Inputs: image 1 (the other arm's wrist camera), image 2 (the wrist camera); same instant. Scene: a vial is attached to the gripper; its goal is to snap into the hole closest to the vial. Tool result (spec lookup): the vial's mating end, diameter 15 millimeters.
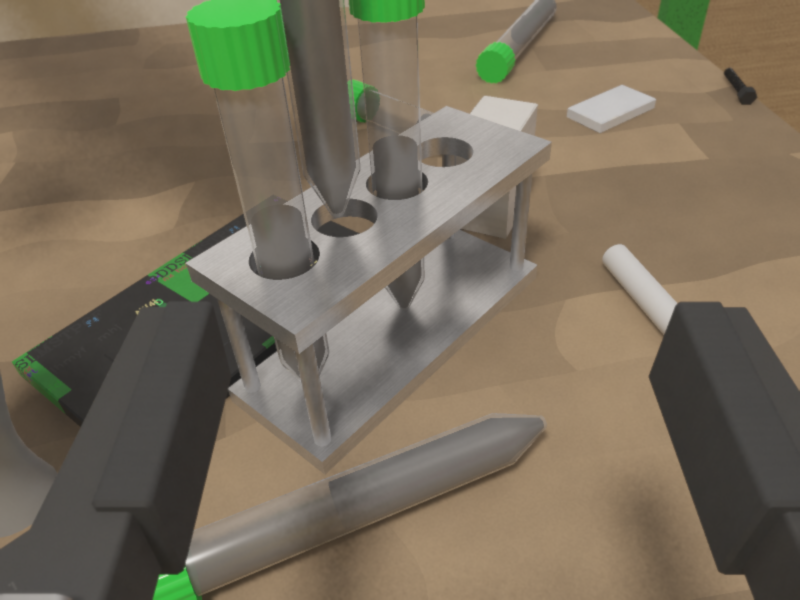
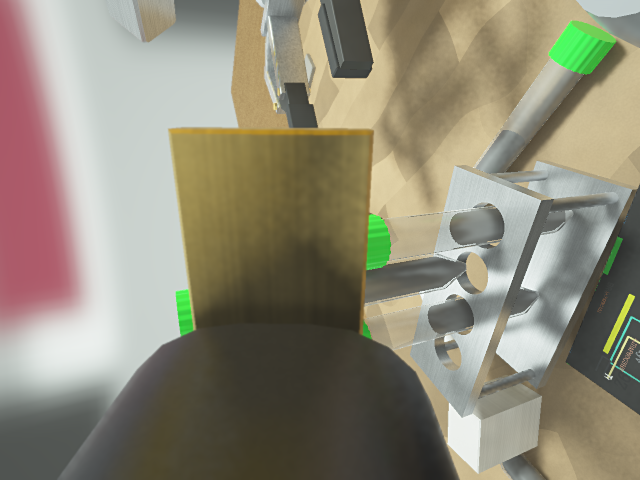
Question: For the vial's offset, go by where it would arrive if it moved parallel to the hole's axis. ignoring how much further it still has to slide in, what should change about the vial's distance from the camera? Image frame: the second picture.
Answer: make it farther
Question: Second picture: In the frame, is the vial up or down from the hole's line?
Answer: It's up from the line in the frame.
